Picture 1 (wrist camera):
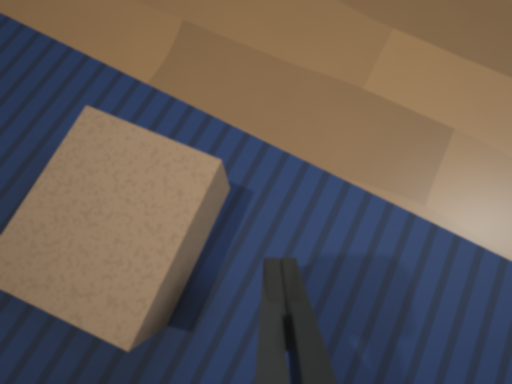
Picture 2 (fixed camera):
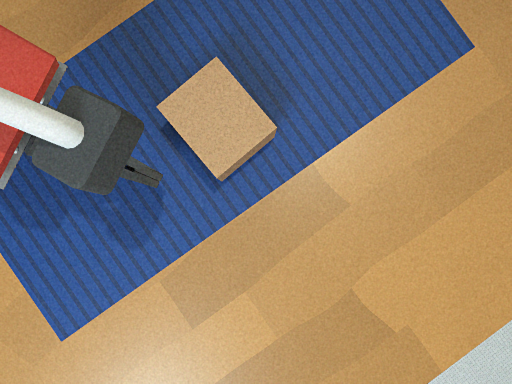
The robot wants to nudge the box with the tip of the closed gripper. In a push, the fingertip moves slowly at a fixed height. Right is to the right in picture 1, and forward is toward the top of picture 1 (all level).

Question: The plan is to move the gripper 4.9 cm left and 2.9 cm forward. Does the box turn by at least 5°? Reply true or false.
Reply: true

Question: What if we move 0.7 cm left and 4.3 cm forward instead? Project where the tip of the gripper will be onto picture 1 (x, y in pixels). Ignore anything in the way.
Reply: (260, 171)

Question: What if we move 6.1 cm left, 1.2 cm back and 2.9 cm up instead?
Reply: (70, 322)

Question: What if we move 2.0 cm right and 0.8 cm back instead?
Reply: (331, 297)
